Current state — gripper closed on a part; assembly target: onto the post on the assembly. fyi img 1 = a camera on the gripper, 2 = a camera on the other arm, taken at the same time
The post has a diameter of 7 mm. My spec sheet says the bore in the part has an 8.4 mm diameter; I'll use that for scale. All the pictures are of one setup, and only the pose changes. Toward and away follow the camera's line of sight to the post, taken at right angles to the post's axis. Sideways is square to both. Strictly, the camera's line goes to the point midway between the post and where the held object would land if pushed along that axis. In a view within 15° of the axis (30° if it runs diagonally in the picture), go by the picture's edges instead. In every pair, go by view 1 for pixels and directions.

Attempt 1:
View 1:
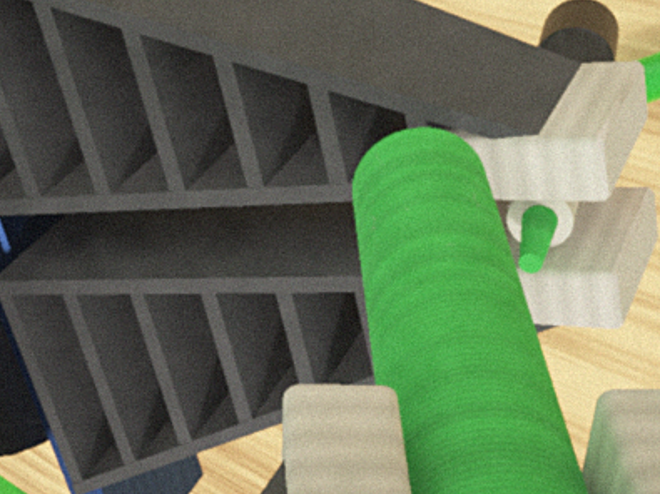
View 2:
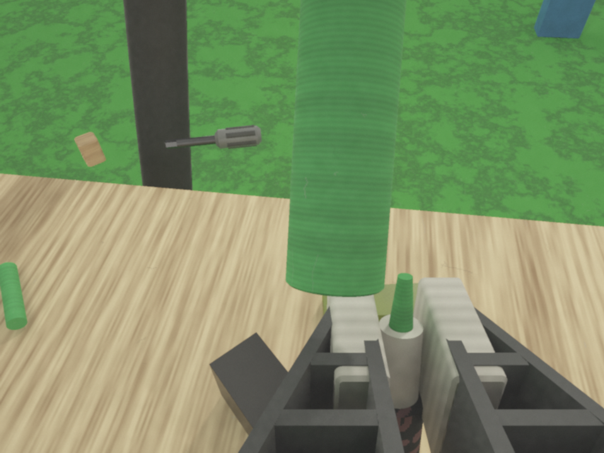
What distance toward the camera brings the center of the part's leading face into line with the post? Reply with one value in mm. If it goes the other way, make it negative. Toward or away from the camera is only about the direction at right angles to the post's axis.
-6.5

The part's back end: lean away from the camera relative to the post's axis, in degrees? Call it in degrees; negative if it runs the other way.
-3

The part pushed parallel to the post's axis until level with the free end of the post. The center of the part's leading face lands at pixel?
(425, 169)

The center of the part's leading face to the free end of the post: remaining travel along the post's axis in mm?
3.2 mm

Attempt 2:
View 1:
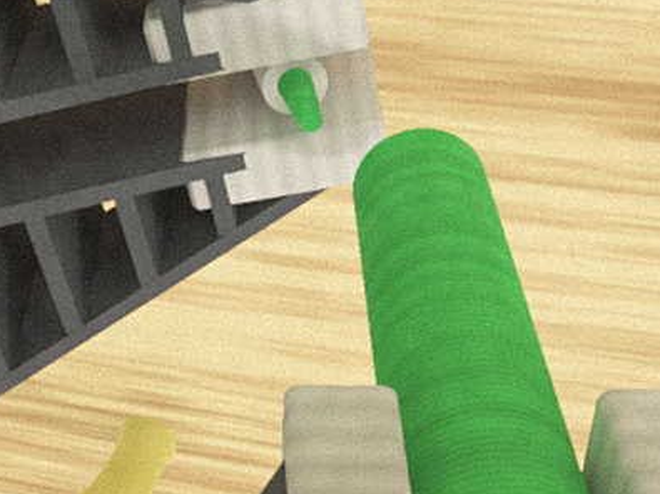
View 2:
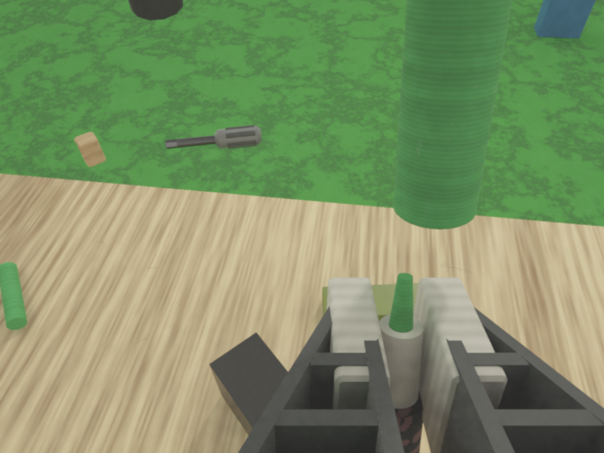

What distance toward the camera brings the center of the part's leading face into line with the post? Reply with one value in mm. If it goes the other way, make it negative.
6.8

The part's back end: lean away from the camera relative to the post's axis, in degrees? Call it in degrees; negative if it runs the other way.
-4

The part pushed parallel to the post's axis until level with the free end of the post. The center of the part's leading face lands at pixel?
(398, 149)

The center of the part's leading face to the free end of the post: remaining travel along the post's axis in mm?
7.0 mm

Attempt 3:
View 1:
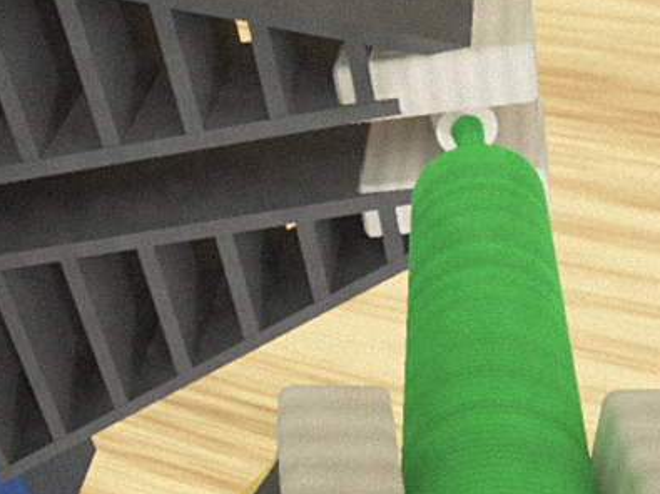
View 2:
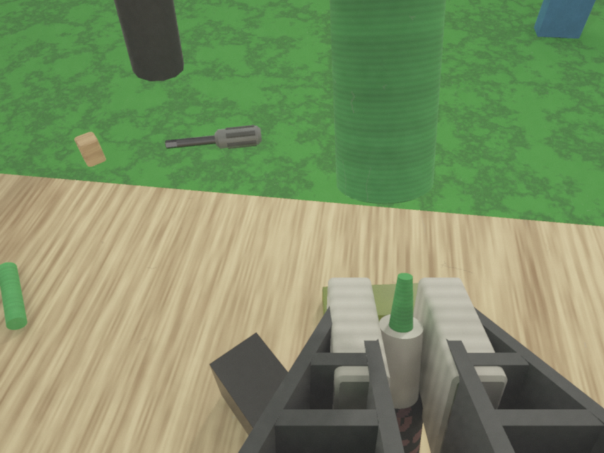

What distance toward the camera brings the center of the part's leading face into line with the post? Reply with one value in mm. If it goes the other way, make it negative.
-4.2

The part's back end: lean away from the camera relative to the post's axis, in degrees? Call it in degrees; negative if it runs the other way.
-4

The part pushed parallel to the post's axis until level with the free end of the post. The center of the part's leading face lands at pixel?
(457, 133)

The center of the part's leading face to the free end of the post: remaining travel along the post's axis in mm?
13.7 mm

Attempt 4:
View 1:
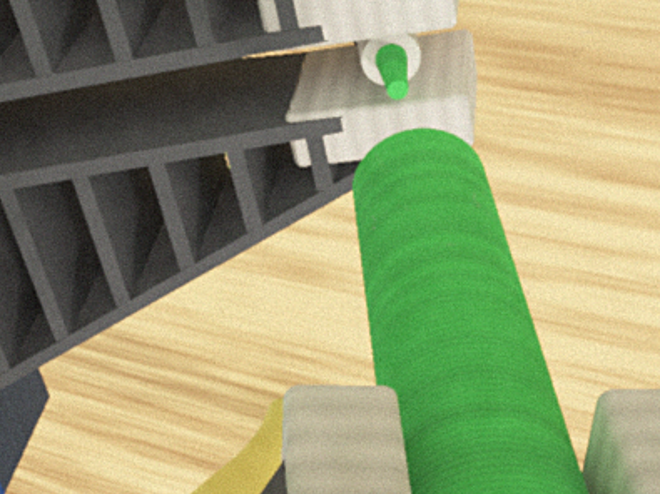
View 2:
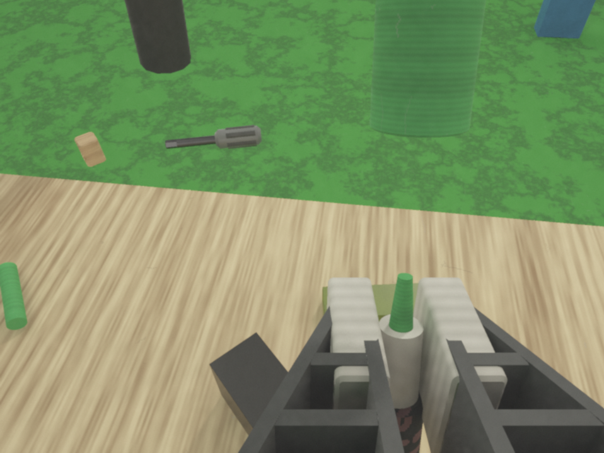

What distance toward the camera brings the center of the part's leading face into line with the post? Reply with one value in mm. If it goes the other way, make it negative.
0.0

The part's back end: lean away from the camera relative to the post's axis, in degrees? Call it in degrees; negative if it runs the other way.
0

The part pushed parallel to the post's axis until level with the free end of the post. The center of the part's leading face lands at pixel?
(397, 90)

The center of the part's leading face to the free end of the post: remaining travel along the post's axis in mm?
20.2 mm
